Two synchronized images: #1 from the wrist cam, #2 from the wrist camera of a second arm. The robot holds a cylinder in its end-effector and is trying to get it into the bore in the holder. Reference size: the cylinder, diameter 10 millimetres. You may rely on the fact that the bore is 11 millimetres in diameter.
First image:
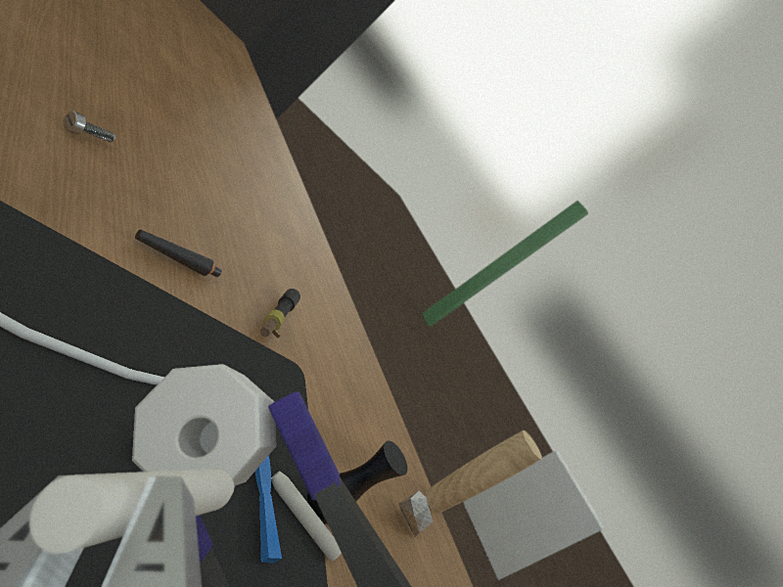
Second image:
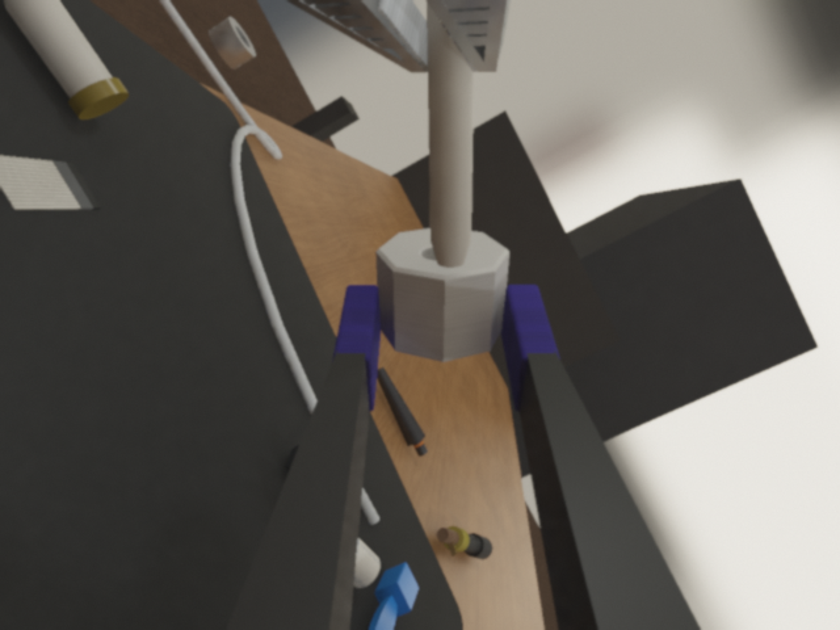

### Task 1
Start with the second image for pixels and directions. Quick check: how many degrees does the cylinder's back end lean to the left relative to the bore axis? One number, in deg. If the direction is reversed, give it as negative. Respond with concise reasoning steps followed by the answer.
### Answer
Tip at x=450, y=262
30 mm back along its center line: x=450, y=137
If it were straight, that would be at x=454, y=139
The difference has a component of 3.6 px to the left
At about 4.46 px/mm, that's 3.6 / 4.46 = 0.8 mm
Its back end leans asin(0.8 / 30) = 2° that way, so its tip points to the right
Answer: 2
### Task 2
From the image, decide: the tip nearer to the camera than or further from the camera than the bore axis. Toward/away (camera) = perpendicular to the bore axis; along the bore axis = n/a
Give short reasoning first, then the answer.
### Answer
The second image: tip at x=450, y=262, bore at x=440, y=252
The first image: tip at x=221, y=488, bore at x=197, y=437
Let g be the gap along the axis, d the offset away from the second image's camera, and s the offset to the right in the second image
s ≈ 2.7 mm
In the second image it looks -2.6 mm out along the axis: 0.92 g + 0.38 d = -2.6
In the first image it looks 12.9 mm across the axis (down is positive): -0.9 d - 0.44 s = 12.9
Solving: g = 3.6 mm, d = -15.7 mm
Answer: Nearer
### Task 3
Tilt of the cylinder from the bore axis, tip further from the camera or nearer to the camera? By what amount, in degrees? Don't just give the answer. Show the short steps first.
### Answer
If it were straight, the cylinder would be seen about 67° from end-on
It's seen about 70° from end-on
Its back end leans 70 - 67 = 3° further from the camera, so its tip points nearer to the camera
Answer: 3 deg nearer
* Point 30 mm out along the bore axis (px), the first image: x=148, y=436
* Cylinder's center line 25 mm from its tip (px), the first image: x=180, y=494
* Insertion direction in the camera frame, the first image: [-0.05, 0.29, 0.96]
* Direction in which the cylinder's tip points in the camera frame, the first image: [0.00, 0.33, 0.94]
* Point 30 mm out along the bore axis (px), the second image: x=442, y=141
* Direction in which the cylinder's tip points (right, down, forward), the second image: [0.02, 0.90, 0.43]
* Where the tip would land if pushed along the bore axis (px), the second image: x=450, y=276
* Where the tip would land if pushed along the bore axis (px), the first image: x=225, y=486
